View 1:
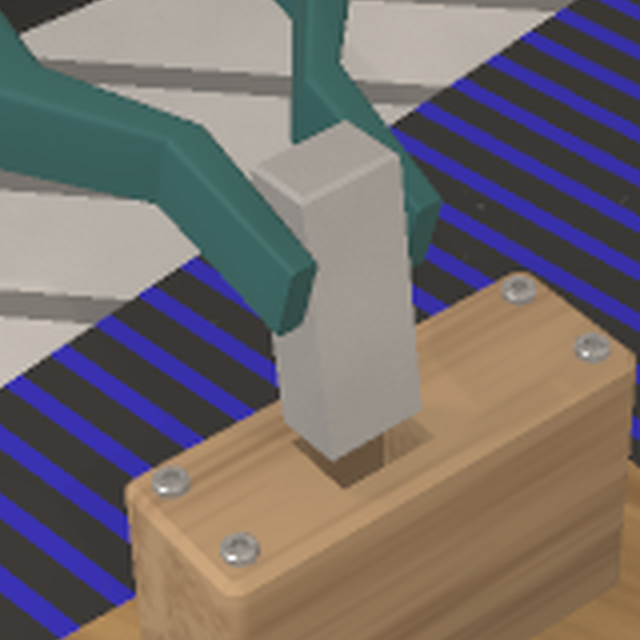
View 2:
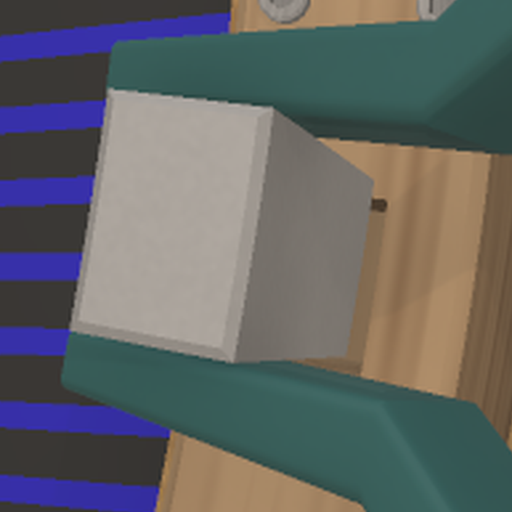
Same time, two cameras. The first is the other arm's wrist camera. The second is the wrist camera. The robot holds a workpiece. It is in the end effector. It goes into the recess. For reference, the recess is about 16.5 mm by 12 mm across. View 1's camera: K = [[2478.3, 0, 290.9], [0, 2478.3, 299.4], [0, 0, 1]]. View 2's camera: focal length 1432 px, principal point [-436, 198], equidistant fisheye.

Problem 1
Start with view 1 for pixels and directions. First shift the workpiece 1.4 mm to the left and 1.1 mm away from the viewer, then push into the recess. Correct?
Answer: Not yet. That move goes the wrong way. Swing the workpiece's back end 4 degrees to the right and 3 degrees toward the viewer, pivoting on its tip. Shift the workpiece 1.4 mm to the right and 1.1 mm away from the viewer. Then guide it straight in.
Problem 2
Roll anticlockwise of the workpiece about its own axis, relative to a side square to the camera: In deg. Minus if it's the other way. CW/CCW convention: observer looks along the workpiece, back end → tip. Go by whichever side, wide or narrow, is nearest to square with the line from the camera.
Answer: +33
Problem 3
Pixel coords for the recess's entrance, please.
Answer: [363, 439]
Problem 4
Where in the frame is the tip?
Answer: [353, 419]
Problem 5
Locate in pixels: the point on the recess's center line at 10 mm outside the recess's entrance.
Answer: [362, 388]
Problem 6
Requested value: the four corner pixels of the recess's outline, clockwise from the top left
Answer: [291, 442], [382, 391], [435, 437], [343, 490]
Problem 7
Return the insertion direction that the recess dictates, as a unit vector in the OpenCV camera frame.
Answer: [0.03, 0.75, 0.66]
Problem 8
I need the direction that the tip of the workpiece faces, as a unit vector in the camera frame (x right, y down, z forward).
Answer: [0.10, 0.78, 0.62]
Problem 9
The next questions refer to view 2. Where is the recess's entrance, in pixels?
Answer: [315, 280]
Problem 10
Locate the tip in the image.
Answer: [304, 258]
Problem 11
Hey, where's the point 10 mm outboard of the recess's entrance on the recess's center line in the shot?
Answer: [285, 276]
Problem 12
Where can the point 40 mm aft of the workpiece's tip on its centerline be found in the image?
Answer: [187, 226]
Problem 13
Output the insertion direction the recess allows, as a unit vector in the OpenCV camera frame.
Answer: [0.72, 0.08, 0.69]
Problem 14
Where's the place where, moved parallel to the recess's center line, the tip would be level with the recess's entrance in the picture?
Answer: [318, 261]
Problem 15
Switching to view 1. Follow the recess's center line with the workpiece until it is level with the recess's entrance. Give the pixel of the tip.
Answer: [353, 445]
